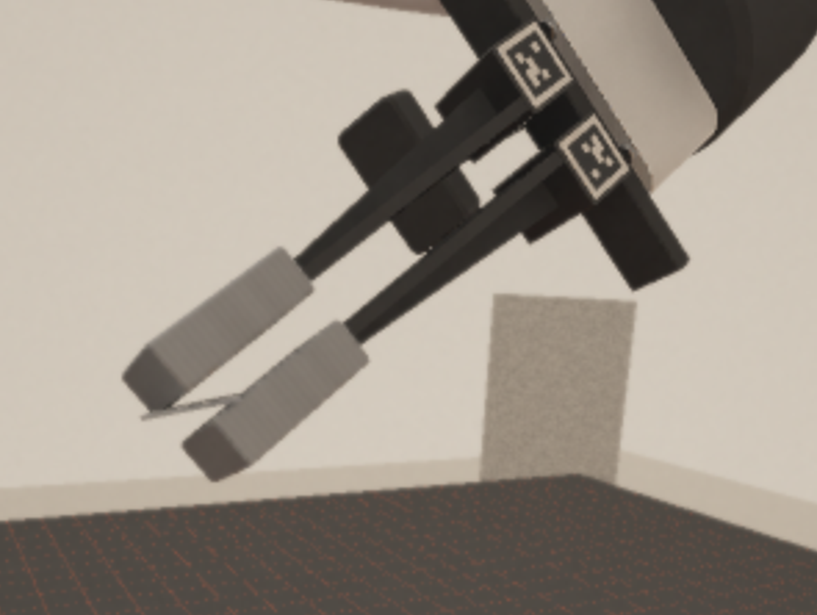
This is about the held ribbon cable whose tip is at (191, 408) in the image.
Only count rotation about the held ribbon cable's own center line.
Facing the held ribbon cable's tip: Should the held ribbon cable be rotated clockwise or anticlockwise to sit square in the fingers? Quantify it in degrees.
anticlockwise, 27 degrees
